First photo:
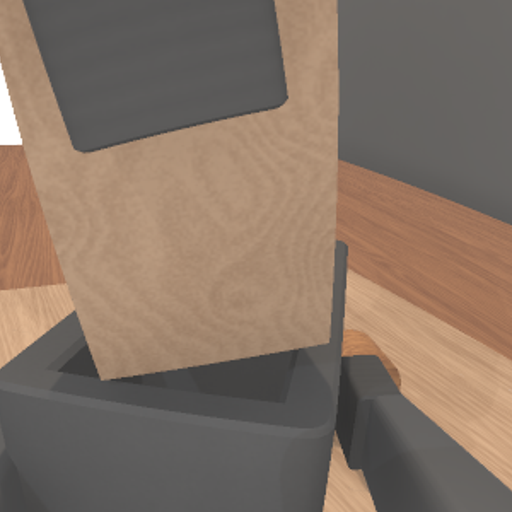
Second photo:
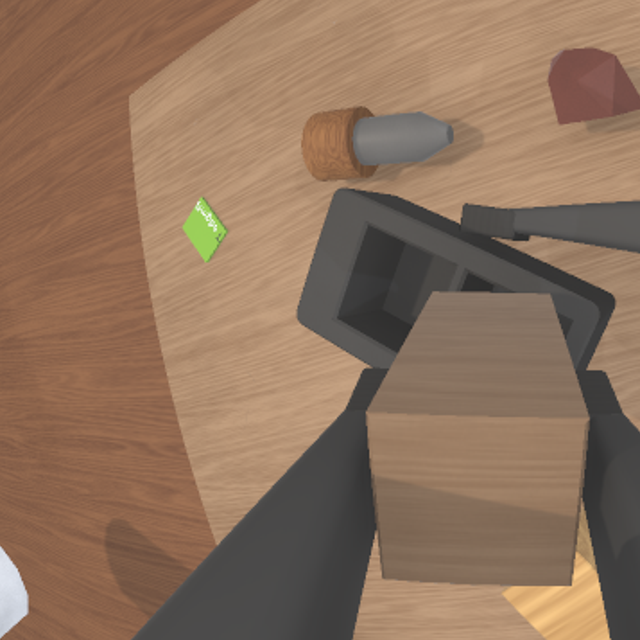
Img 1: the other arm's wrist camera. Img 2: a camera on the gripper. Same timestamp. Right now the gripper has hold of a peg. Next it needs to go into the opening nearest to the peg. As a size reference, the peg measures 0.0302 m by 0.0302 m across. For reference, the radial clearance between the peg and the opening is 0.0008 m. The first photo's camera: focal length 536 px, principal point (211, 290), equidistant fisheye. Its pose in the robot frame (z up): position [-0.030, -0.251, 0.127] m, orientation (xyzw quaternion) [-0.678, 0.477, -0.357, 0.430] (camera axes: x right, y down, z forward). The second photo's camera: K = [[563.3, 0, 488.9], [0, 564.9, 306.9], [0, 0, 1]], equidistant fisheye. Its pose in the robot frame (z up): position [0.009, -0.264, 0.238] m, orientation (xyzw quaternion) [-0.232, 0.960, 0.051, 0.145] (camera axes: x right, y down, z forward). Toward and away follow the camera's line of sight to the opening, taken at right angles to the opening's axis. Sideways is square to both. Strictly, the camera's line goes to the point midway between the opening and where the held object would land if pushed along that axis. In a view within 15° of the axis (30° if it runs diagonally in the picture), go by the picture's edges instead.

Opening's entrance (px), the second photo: (494, 348)
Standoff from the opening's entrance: 7.5 mm
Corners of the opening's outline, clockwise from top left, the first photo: (53, 367), (136, 292), (303, 307), (278, 398)
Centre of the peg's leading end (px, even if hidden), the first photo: (202, 292)
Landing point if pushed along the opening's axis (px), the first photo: (203, 338)
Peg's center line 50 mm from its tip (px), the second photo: (482, 435)
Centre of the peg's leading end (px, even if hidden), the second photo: (490, 347)
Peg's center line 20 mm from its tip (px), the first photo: (185, 174)
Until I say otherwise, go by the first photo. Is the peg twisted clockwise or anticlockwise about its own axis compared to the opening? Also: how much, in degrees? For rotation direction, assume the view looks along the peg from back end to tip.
Anticlockwise, 20.9 degrees
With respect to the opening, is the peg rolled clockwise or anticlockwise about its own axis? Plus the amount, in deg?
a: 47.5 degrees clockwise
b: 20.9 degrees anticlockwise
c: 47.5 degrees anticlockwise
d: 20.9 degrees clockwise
b
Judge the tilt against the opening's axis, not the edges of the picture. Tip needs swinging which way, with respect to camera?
Toward the camera.
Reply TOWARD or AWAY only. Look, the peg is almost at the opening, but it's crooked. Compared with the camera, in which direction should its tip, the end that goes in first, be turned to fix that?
TOWARD
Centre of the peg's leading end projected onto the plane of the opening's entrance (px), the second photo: (500, 343)
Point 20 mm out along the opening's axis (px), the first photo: (190, 209)
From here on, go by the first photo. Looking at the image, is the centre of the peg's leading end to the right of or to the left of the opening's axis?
Right
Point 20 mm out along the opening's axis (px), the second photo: (466, 362)
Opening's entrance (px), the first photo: (192, 334)
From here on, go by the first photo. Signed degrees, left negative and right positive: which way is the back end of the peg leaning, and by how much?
-6.2°
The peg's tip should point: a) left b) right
a
